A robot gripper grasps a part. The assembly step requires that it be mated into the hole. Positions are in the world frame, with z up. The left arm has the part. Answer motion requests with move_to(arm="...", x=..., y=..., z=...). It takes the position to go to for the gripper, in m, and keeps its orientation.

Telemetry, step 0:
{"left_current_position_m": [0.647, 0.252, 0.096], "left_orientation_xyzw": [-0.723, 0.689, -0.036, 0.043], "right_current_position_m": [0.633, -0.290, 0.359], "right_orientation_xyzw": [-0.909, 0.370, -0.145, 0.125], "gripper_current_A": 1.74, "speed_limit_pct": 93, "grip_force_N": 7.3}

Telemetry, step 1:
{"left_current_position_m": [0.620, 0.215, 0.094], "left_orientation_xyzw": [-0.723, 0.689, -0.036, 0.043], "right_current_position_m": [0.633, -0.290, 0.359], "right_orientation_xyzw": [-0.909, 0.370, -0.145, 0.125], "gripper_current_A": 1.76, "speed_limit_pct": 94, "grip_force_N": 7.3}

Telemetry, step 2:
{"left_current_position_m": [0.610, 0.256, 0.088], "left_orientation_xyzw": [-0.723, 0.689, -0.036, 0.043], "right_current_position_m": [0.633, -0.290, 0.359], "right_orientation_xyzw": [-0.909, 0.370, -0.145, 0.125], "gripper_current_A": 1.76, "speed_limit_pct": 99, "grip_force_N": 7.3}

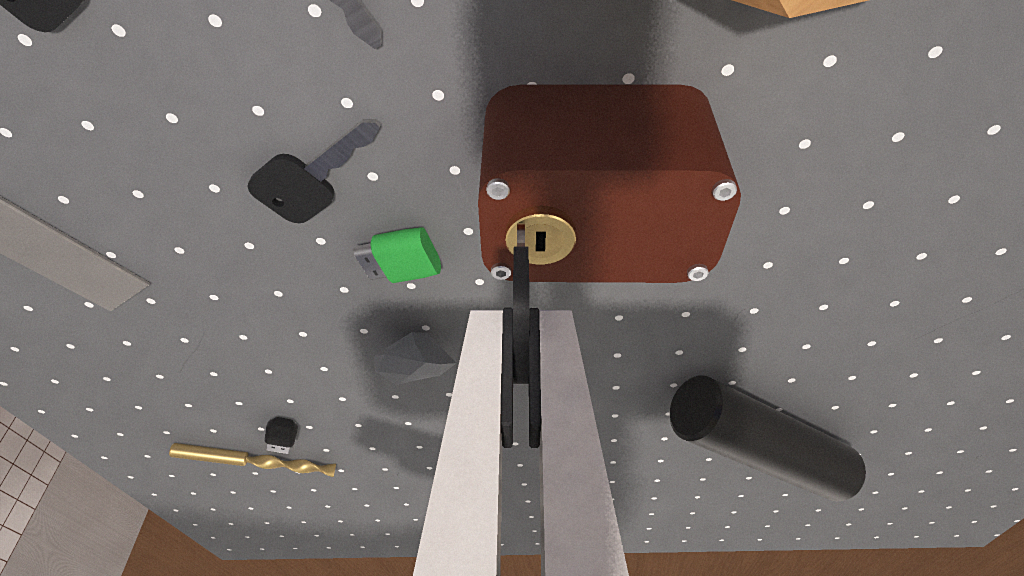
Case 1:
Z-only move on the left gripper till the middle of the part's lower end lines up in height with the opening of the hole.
move_to(arm="left", x=0.610, y=0.256, z=0.088)
